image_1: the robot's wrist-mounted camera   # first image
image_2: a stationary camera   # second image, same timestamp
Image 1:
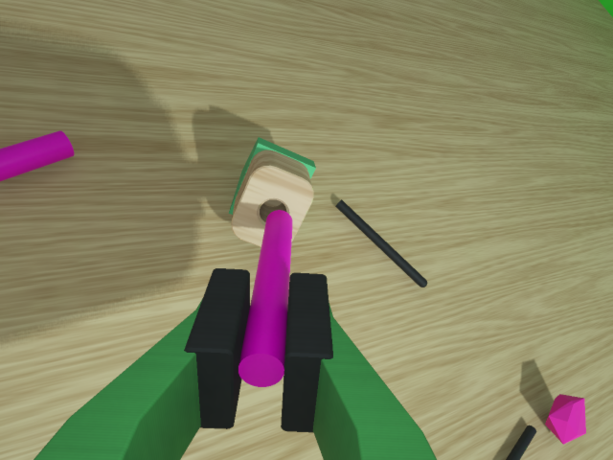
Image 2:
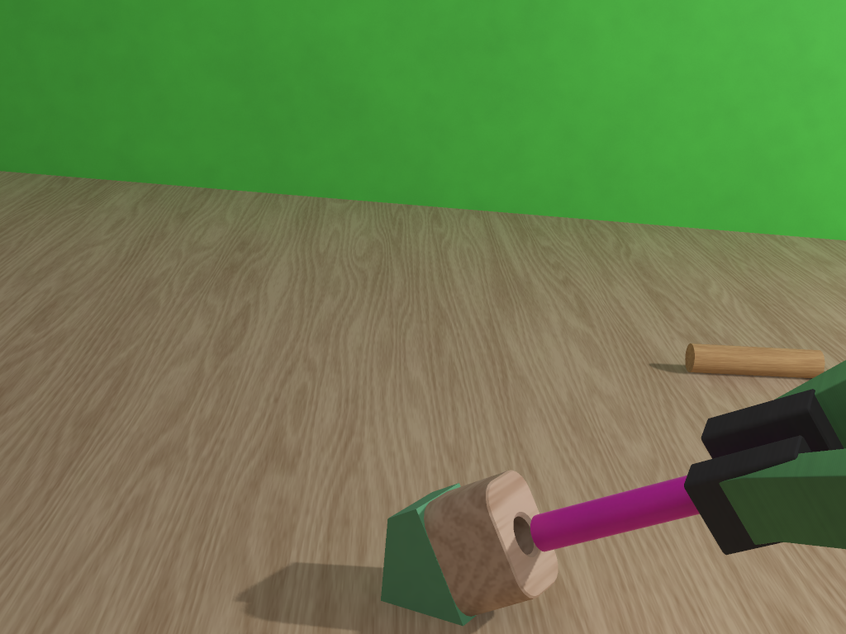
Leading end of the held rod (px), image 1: (279, 222)
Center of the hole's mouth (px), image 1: (273, 213)
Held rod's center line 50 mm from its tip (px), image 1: (269, 302)
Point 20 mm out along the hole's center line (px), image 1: (274, 238)
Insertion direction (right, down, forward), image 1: [-0.09, -0.46, 0.88]
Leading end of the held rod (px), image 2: (541, 533)
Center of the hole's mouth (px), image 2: (526, 534)
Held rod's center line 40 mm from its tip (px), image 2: (672, 499)
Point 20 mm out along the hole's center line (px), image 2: (591, 514)
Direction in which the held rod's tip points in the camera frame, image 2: [-0.78, 0.29, 0.56]
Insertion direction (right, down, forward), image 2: [-0.80, 0.34, 0.49]
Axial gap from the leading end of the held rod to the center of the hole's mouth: 2.6 mm
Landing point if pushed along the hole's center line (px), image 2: (532, 535)
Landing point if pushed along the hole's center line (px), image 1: (279, 219)
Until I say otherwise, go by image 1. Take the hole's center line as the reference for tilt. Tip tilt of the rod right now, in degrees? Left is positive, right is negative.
-5°
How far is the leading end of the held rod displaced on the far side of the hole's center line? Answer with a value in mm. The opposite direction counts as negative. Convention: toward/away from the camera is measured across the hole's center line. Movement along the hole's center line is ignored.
+2.6
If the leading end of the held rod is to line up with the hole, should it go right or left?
Left
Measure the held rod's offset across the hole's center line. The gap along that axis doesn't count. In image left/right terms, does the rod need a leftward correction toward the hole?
Yes
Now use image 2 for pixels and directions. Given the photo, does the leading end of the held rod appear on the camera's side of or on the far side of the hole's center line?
Far side
